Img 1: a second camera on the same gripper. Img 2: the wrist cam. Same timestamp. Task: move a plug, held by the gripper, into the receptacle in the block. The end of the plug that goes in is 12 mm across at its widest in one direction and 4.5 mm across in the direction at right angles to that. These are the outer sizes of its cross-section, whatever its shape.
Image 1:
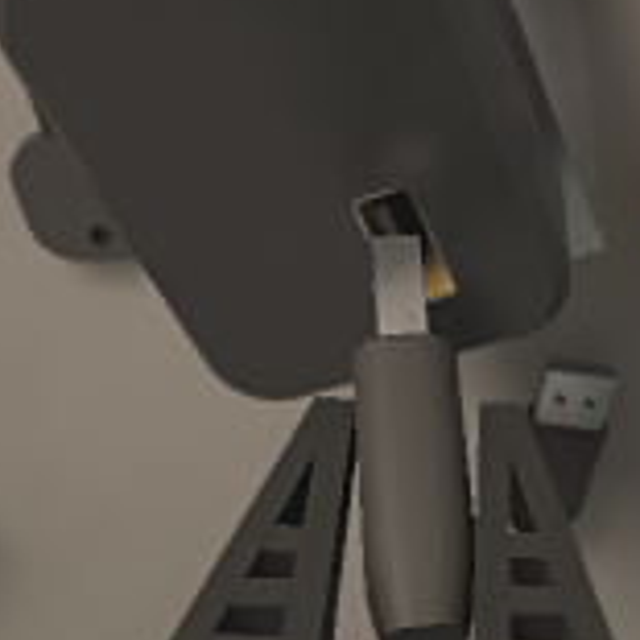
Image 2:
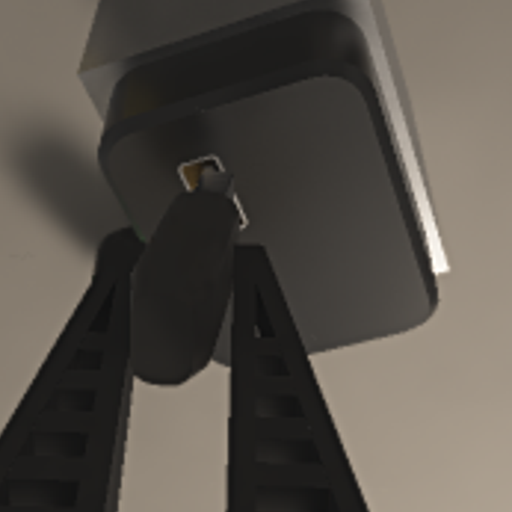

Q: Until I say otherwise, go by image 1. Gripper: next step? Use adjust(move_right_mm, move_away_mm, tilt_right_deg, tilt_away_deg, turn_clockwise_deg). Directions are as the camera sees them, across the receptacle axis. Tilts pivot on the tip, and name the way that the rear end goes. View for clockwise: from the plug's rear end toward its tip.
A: adjust(0.6, -0.5, -8, -16, -22)
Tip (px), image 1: [397, 274]
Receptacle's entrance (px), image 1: [406, 248]
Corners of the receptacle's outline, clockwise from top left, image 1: [355, 203], [405, 187], [454, 290], [406, 304]
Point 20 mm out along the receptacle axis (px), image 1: [392, 378]
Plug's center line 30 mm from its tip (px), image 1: [418, 553]
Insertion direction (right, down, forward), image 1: [0.01, -0.67, 0.74]
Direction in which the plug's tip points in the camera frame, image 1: [-0.10, -0.85, 0.51]
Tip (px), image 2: [216, 211]
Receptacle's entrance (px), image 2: [213, 196]
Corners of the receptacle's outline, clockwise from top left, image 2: [179, 167], [214, 157], [245, 224], [212, 233]
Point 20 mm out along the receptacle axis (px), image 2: [207, 289]
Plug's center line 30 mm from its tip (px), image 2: [177, 304]
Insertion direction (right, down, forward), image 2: [0.02, -0.65, 0.76]
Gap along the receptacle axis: 3.9 mm
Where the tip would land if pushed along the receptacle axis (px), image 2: [217, 194]
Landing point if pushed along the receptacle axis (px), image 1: [399, 251]
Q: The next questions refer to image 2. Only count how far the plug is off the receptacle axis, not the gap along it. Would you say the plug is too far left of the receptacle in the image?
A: No
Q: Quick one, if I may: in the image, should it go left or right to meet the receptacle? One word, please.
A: left
